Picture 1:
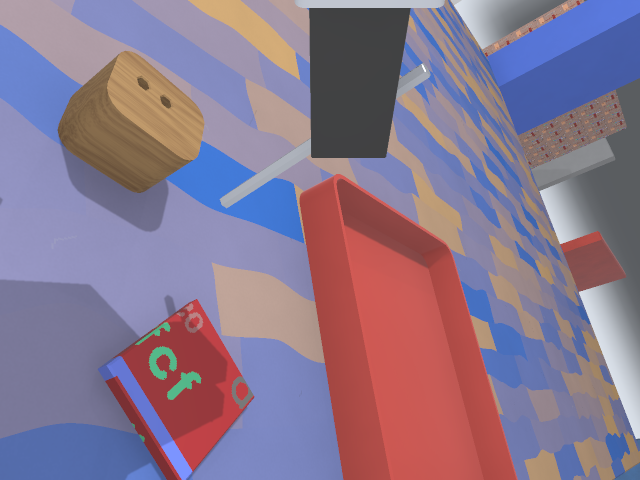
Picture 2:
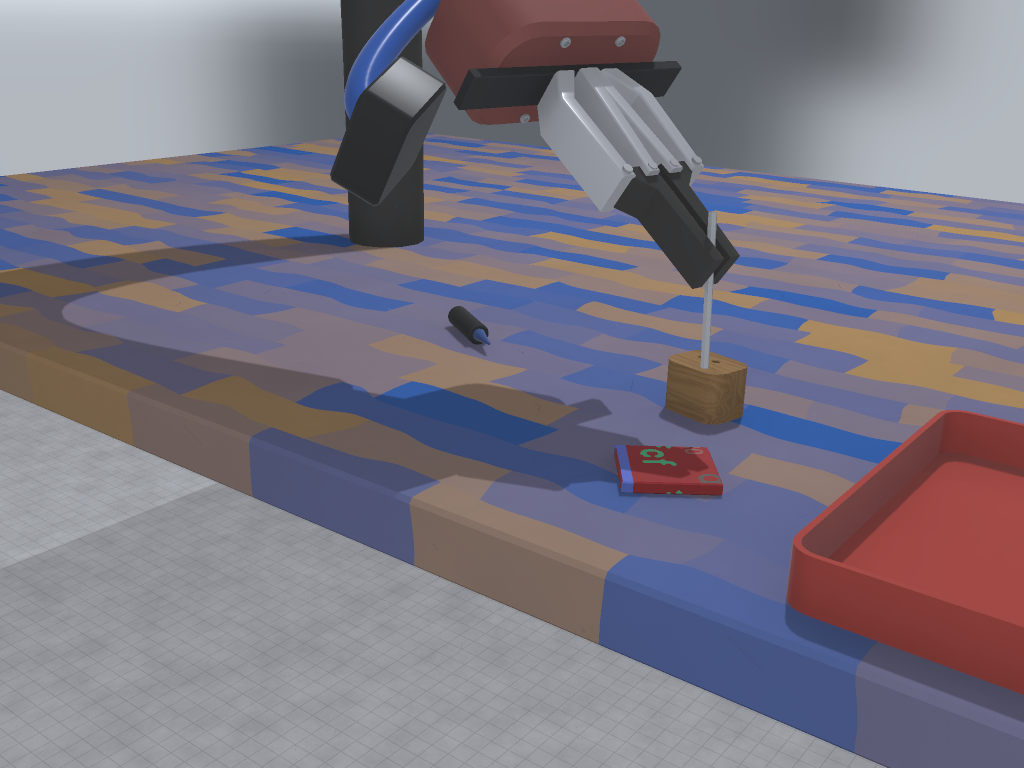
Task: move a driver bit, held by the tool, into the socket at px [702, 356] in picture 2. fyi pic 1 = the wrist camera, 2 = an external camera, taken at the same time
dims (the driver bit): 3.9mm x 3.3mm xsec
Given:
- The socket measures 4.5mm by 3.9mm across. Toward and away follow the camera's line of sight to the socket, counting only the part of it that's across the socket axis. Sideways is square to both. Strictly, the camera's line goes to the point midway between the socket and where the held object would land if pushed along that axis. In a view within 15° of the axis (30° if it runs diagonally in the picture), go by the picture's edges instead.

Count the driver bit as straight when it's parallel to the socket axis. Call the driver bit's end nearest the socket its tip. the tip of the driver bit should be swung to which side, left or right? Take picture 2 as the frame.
left
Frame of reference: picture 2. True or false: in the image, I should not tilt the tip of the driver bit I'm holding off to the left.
False
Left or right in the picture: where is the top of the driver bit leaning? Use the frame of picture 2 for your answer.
Left
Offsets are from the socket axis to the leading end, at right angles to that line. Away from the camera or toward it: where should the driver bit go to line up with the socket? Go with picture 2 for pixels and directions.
Away from it
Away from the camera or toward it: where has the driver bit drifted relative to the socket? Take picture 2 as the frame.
Toward it
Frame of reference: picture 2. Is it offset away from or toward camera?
Toward
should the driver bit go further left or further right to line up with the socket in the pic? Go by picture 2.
further left
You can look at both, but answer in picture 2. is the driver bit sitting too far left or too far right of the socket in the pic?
too far right
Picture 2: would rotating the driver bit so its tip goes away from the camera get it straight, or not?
yes
